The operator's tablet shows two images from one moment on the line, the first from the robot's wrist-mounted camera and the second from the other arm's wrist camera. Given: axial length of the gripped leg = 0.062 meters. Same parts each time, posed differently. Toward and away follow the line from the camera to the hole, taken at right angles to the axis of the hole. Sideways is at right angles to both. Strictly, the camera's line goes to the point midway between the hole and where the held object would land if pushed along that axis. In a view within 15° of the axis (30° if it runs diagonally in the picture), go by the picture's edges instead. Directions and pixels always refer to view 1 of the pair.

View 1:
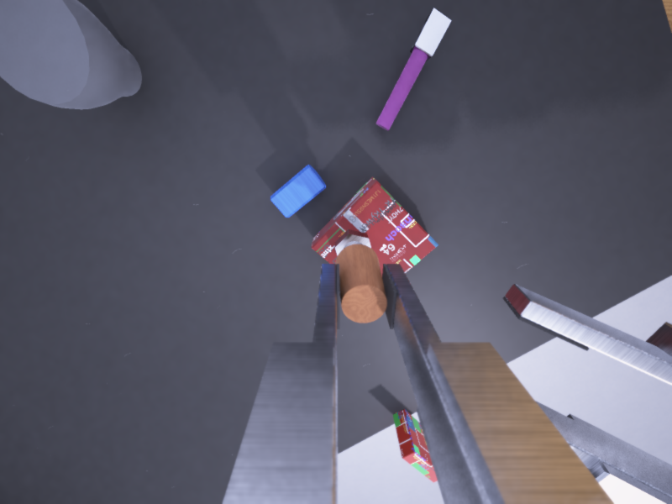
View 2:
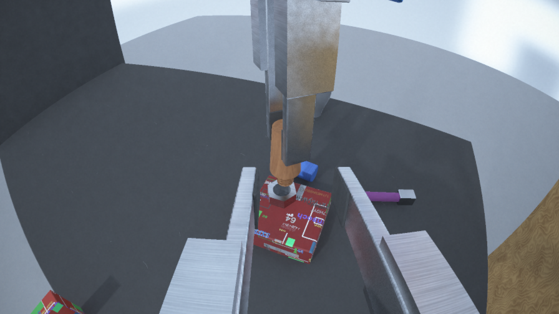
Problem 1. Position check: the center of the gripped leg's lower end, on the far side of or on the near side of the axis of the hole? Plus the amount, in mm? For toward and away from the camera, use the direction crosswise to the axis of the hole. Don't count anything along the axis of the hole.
3.3 mm to the near side

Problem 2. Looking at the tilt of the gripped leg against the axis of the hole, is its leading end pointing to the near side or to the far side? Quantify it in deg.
0°

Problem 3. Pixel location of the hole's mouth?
(354, 252)

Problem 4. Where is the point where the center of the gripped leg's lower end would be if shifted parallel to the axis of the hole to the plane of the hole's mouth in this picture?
(354, 247)

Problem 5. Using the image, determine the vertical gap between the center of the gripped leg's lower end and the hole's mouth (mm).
11.0

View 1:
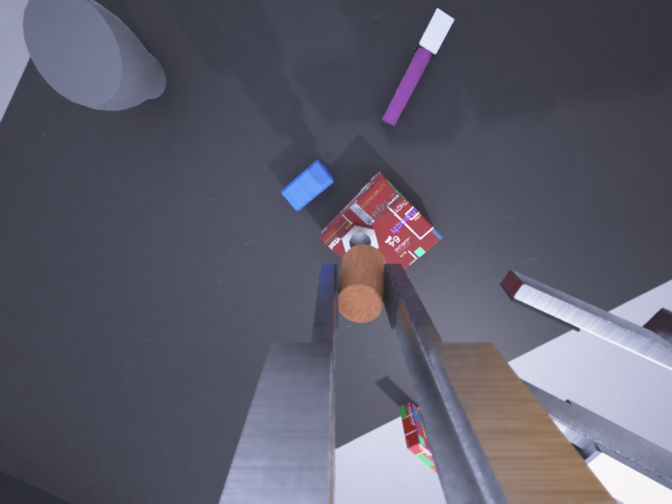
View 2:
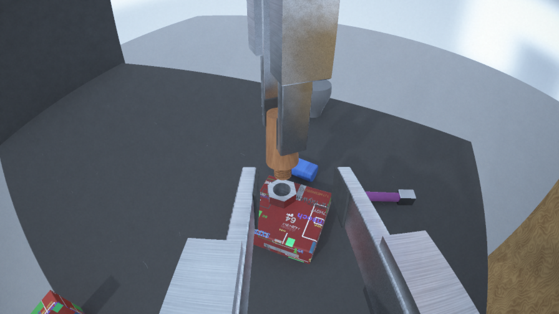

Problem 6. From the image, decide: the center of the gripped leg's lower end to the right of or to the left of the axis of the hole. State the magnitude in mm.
2.2 mm right

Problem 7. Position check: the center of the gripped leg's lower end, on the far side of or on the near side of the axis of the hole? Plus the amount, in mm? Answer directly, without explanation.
0.4 mm to the far side

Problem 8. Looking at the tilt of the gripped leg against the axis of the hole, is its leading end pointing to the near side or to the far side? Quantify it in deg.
1° to the far side

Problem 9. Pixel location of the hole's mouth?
(360, 243)

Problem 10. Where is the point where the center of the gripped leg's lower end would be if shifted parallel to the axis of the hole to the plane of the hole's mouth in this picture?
(363, 243)

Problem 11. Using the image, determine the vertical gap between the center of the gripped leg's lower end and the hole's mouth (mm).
22.3

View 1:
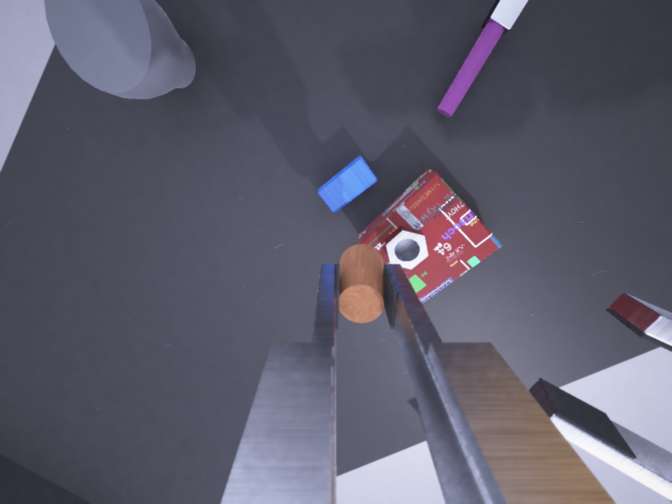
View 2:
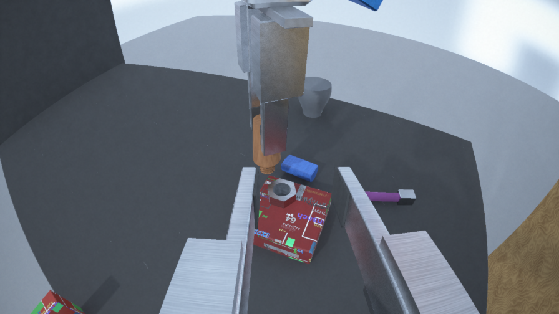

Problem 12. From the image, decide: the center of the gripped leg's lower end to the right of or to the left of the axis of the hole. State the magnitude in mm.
31.2 mm left

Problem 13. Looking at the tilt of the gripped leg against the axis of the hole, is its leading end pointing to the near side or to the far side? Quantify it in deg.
0°

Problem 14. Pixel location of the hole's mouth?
(407, 250)

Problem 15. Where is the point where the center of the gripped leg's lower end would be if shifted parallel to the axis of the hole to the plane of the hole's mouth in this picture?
(361, 254)

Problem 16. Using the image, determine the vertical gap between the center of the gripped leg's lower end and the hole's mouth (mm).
0.1

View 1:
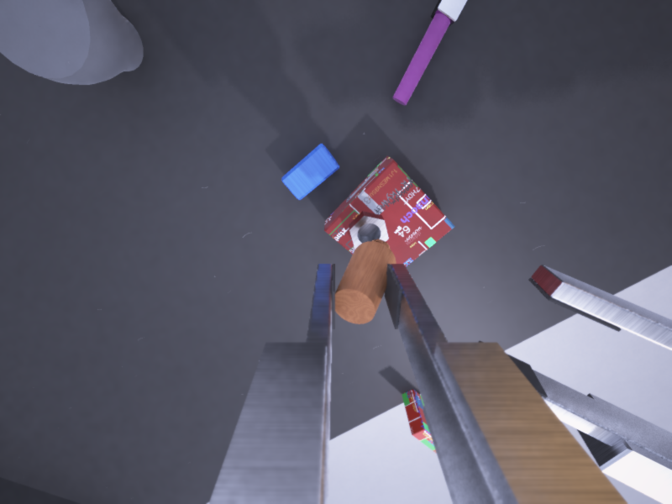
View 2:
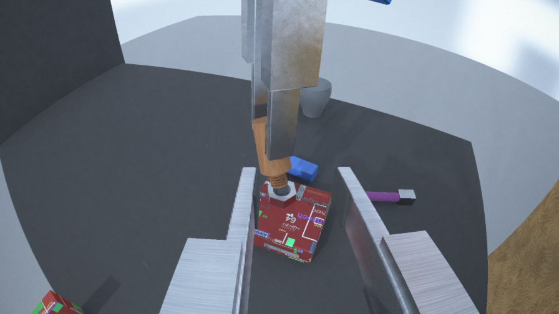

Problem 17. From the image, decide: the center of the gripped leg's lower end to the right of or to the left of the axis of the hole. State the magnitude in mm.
3.5 mm right

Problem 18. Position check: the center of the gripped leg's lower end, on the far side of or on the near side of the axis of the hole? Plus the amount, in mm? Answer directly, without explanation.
6.1 mm to the far side

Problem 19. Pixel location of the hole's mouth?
(369, 234)

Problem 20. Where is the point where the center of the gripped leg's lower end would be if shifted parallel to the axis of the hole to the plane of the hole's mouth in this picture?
(376, 240)

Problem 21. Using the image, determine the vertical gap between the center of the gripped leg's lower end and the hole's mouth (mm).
15.0

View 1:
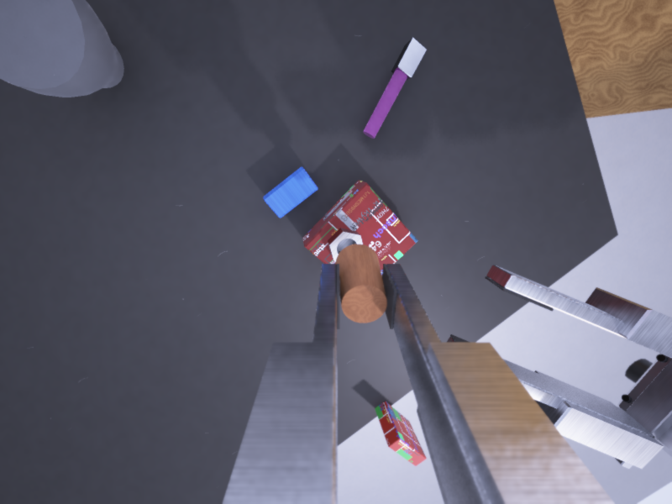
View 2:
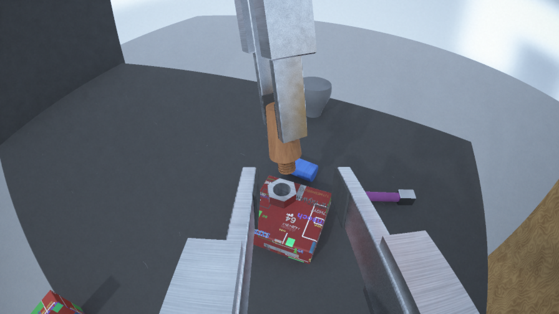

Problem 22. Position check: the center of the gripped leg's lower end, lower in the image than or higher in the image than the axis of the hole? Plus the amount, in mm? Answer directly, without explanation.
5.1 mm higher

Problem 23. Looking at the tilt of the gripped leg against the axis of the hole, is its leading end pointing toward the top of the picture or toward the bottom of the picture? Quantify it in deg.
2° up

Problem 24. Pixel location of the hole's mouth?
(347, 248)

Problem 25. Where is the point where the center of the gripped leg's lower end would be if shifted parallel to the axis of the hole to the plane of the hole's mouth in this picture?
(347, 242)

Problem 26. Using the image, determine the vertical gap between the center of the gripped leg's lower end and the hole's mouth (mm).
24.8
